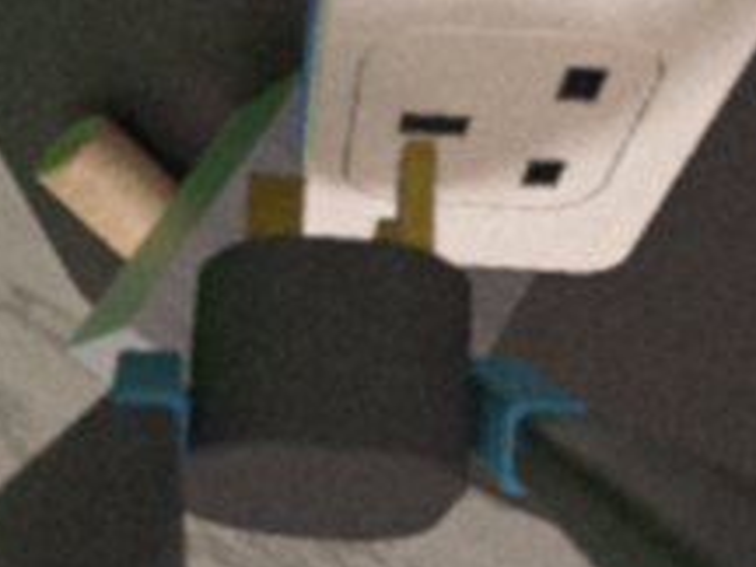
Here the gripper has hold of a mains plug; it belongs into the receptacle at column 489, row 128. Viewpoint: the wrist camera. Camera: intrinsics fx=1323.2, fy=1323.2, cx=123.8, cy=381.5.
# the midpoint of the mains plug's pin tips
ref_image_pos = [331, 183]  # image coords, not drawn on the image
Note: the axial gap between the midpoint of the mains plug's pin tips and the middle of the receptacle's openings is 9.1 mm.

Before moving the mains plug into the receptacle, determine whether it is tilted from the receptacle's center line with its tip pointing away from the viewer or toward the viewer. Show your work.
If it were straight, the mains plug would be seen about 60° from end-on
It's seen about 62° from end-on
Its tail end leans 62 - 60 = 2° away from the viewer, so its tip points toward the viewer
=> toward
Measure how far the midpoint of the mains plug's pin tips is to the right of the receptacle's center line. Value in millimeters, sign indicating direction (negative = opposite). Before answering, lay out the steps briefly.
Tip at [331, 183], receptacle at [489, 128]
Gap along the axis ≈ 9.1 mm
Pushed straight in, it lands at [335, 126]
Its miss has a component of 154.7 px to the left
Scale that way ≈ 7.44 px/mm
Offset = 154.7 / 7.44 = 20.8 mm
=> -20.8
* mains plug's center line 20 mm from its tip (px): [324, 319]
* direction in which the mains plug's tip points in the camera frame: [0.10, -0.94, 0.33]
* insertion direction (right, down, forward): [0.11, -0.93, 0.36]
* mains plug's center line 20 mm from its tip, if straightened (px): [324, 317]
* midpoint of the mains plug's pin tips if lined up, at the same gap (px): [489, 186]
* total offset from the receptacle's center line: 20.8 mm
